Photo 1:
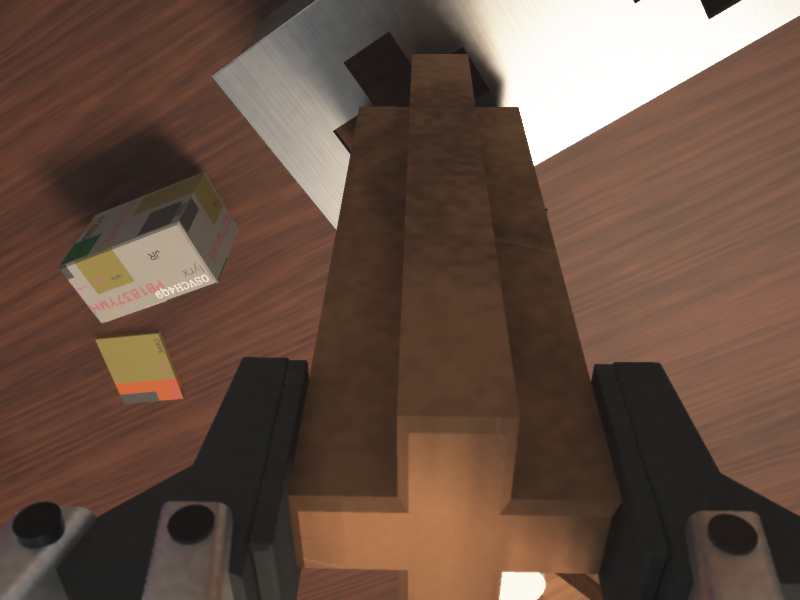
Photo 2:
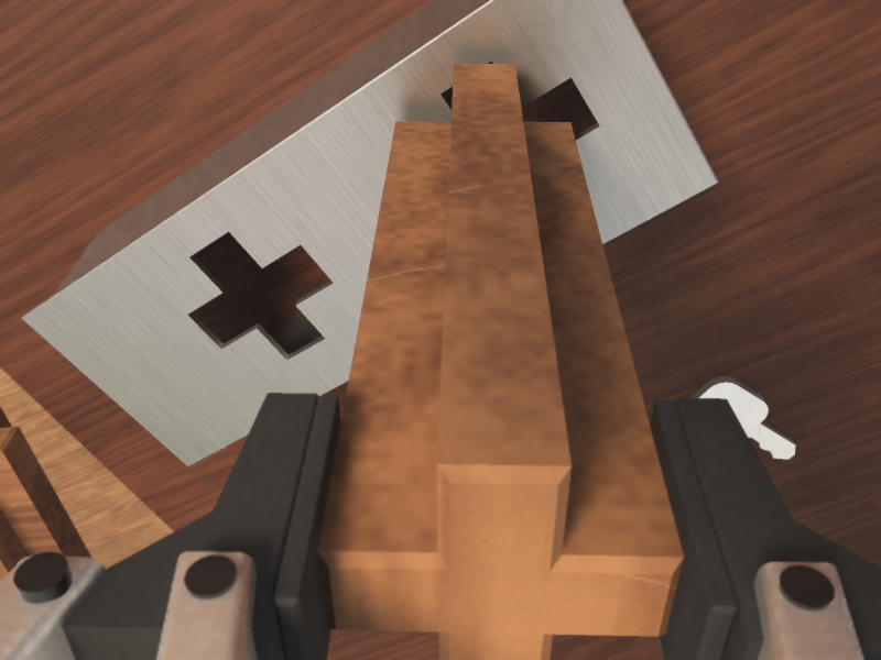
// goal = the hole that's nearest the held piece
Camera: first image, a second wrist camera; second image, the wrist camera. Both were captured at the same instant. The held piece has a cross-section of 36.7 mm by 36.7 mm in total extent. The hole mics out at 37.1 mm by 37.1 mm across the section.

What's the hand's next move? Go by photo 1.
Turn the held piece 34 deg counterclockwise, as seen from its rear end. Move the held piece 0.0065 m left and 0.0024 m toward the camera. Then push it straight in.
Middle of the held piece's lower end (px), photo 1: (437, 130)
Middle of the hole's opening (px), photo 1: (410, 112)
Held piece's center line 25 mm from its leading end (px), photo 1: (439, 177)
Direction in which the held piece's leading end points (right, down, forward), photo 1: [0.03, -0.58, 0.82]
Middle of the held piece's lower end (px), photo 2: (482, 147)
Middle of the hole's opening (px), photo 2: (511, 147)
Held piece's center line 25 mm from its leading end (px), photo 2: (484, 198)
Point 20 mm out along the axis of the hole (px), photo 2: (515, 186)
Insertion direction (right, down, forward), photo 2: [0.03, -0.58, 0.82]
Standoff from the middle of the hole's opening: 0.0055 m
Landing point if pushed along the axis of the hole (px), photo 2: (481, 137)
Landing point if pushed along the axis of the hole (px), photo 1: (437, 121)
